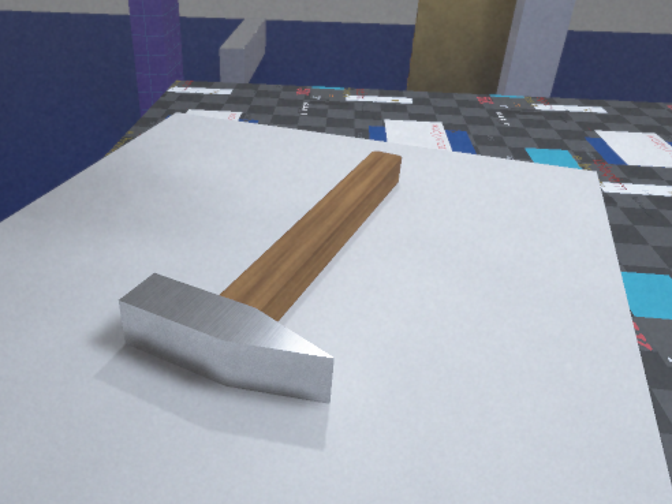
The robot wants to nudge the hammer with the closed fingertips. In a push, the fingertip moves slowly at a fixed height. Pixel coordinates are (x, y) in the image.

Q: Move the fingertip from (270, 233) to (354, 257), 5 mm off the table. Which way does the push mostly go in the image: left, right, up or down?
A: right

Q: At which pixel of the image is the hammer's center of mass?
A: (229, 317)

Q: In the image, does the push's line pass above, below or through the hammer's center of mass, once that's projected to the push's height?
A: Above it

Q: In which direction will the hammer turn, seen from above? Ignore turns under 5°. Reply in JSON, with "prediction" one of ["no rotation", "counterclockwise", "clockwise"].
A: {"prediction": "clockwise"}
